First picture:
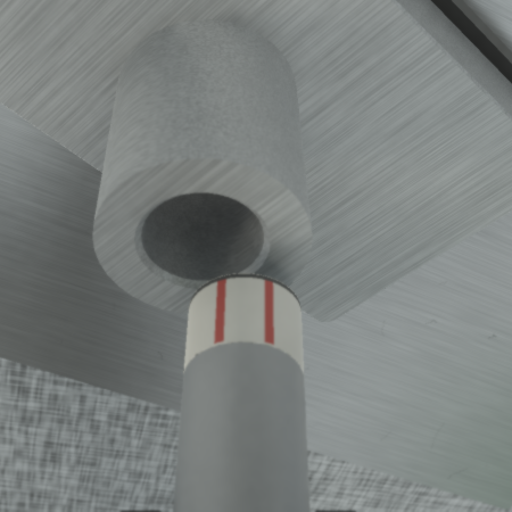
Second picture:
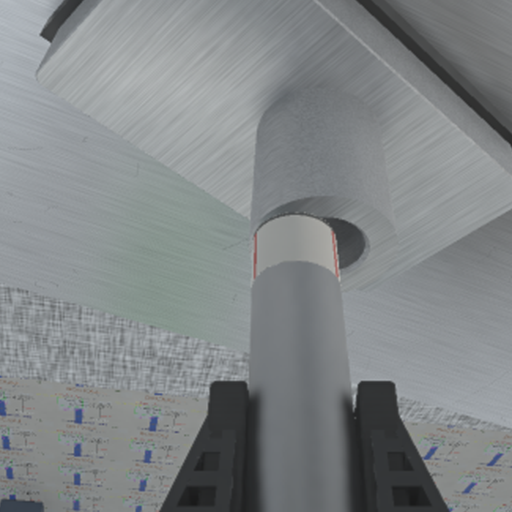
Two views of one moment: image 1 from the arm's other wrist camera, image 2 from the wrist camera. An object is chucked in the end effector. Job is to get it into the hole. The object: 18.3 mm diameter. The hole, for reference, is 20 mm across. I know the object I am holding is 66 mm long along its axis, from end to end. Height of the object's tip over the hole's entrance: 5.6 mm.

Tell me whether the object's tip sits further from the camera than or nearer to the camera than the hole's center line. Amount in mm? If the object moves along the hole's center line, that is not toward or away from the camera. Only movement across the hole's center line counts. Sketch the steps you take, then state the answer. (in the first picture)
The first picture: tip at (245, 308), hole at (202, 243)
The second picture: tip at (294, 240), hole at (323, 248)
Let g be the gap along the axis, d the offset away from the first picture's camera, and s the offset to the right in the first picture
s ≈ 6.9 mm
In the first picture it looks 10.5 mm out along the axis: 0.71 g + 0.71 d - 0.02 s = 10.5
In the second picture it looks -2.1 mm out along the axis: 0.77 g - 0.64 d - 0.04 s = -2.1
Solving: g = 5.5 mm, d = 9.5 mm
Answer: Further, 9.5 mm
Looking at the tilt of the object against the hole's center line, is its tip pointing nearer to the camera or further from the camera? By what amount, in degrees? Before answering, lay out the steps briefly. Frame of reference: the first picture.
Tip at (245, 308)
30 mm back along its center line: (242, 478)
If it were straight, that would be at (248, 476)
The difference has a component of 3.0 px further from the camera
At about 3.91 px/mm, that's 3.0 / 3.91 = 0.8 mm
Its tail end leans asin(0.8 / 30) = 2° that way, so its tip points nearer to the camera
Answer: Nearer, 2°
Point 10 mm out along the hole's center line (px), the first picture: (201, 289)
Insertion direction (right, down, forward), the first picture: [0.00, -0.64, 0.76]
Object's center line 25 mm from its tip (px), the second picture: (298, 339)
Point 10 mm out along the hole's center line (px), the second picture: (324, 283)
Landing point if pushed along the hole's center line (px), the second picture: (294, 221)
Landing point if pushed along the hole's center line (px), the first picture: (244, 283)
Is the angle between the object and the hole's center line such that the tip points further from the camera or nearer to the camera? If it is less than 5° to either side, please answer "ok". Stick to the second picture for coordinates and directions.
ok
